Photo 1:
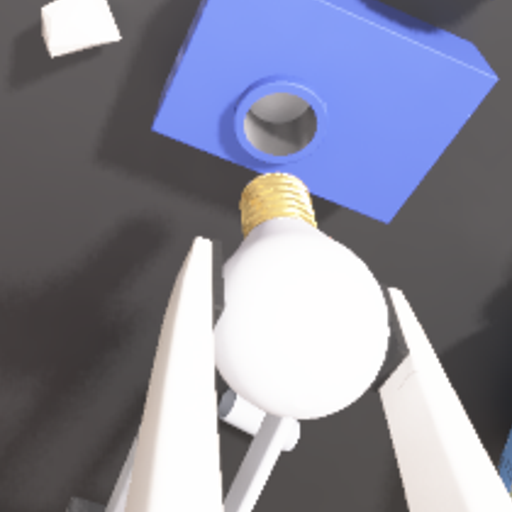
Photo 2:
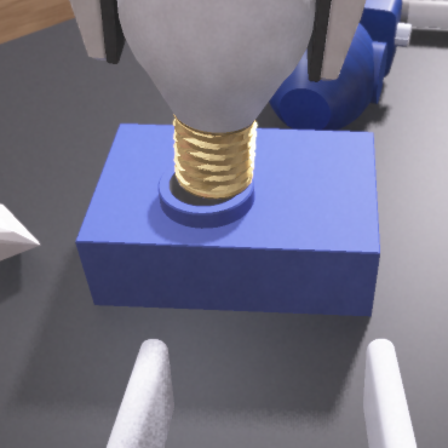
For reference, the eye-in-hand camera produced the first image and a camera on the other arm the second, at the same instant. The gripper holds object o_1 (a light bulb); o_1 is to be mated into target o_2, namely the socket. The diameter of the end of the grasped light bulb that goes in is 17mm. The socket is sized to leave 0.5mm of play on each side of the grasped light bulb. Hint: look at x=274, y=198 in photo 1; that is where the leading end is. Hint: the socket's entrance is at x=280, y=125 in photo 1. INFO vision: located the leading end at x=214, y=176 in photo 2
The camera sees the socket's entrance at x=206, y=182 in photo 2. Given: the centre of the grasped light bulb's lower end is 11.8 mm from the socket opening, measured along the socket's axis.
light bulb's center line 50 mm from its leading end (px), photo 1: x=303, y=376
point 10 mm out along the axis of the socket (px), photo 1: x=281, y=146
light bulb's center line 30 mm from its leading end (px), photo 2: x=216, y=45
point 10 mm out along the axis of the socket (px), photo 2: x=202, y=147
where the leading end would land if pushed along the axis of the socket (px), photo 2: x=218, y=218
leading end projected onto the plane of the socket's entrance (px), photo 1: x=273, y=171
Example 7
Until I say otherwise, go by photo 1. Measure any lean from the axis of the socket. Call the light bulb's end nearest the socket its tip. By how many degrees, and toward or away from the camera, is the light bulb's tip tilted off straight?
3 degrees, toward the camera.
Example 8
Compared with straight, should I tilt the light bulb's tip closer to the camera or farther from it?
Farther from the camera.
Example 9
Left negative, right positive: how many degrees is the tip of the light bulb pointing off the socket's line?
-5°
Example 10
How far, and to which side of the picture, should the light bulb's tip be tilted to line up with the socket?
5° to the right
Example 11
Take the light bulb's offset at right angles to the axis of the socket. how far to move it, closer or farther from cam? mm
closer, 13.5 mm
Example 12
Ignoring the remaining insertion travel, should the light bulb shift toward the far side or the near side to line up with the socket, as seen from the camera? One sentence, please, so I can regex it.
It should shift toward the near side.
